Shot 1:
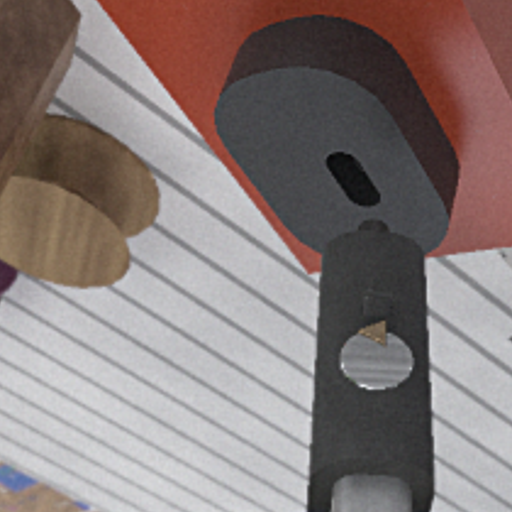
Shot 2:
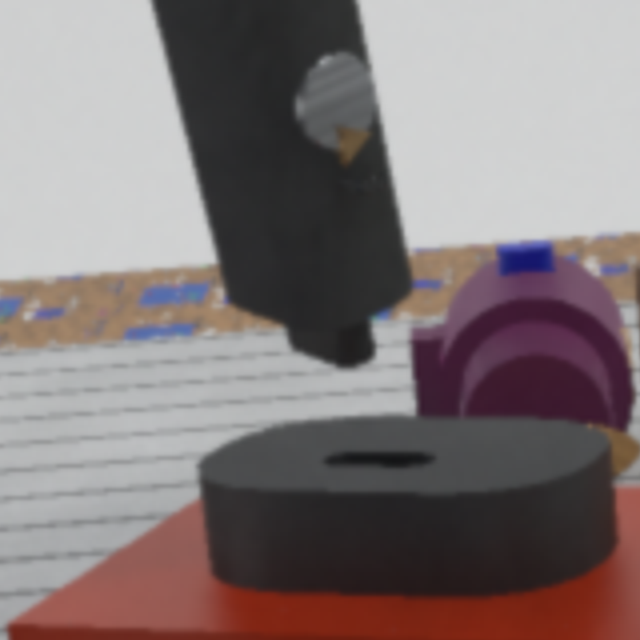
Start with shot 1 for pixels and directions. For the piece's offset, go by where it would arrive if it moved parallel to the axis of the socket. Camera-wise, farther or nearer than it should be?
Nearer

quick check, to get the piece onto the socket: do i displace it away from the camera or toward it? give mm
away from the camera, 2.1 mm

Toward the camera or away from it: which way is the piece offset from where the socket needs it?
Toward

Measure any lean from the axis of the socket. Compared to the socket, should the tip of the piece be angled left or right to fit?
Right.

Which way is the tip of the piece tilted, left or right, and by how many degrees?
Left, 10 degrees

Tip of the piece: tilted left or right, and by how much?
Left by 10°

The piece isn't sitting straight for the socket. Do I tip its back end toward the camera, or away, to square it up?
Away

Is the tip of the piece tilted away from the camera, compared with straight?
Yes

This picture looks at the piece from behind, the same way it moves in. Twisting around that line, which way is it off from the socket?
Clockwise.

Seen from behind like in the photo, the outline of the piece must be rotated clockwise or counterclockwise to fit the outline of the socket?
counterclockwise

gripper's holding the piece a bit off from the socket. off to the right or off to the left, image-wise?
to the right
